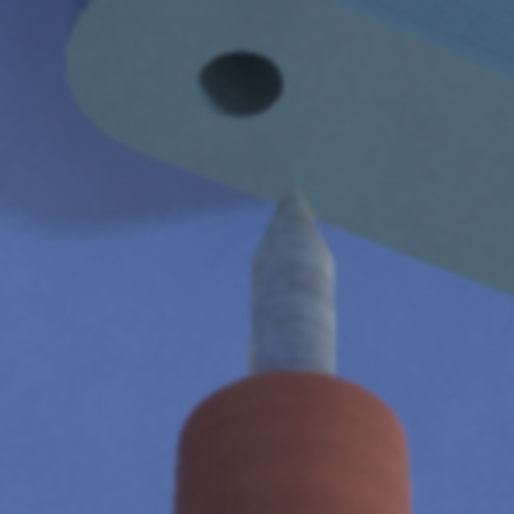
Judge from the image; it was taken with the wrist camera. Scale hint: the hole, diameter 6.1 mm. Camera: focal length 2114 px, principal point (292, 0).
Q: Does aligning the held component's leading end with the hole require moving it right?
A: no

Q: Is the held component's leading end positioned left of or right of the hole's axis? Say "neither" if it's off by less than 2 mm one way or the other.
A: right

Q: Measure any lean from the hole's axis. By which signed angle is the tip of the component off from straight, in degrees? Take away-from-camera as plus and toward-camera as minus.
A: +4°

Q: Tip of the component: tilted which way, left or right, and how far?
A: 3° to the right

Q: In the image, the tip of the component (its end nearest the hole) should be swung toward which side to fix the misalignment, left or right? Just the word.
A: left

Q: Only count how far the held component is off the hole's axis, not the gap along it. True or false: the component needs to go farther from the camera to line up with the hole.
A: False

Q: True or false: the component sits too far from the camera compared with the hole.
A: True

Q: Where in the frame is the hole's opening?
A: (240, 84)

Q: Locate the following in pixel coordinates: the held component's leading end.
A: (292, 187)

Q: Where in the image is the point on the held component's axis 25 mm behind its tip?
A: (292, 465)

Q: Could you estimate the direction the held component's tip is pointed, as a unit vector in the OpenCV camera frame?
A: [0.00, -0.57, 0.83]

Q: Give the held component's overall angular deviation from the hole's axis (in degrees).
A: 5°
